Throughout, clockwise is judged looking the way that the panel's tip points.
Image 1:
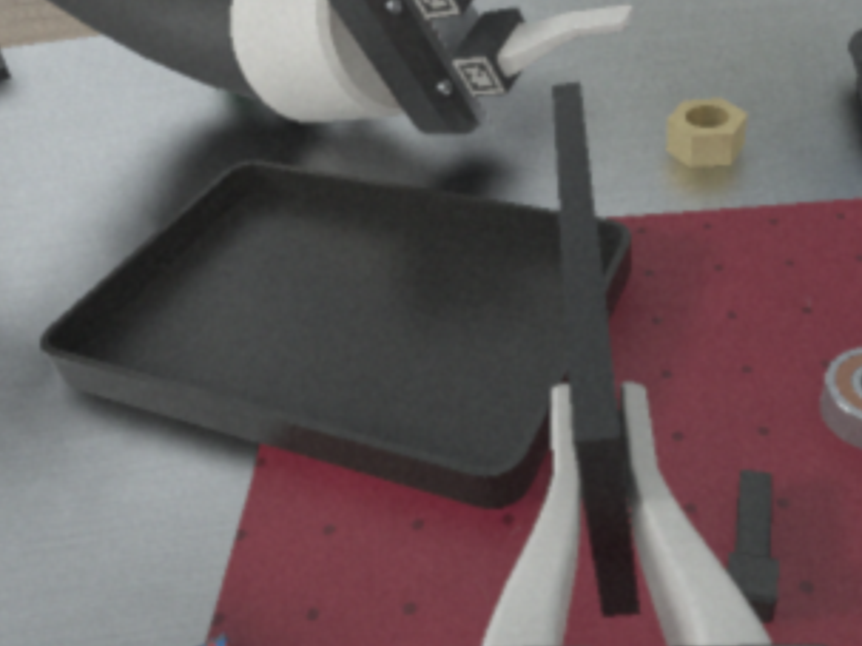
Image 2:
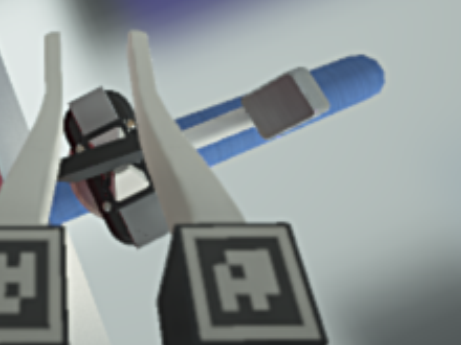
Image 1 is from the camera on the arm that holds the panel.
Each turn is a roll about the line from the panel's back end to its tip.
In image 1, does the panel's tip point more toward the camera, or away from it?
away
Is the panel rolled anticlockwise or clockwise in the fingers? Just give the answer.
anticlockwise
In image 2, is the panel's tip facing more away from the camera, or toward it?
toward
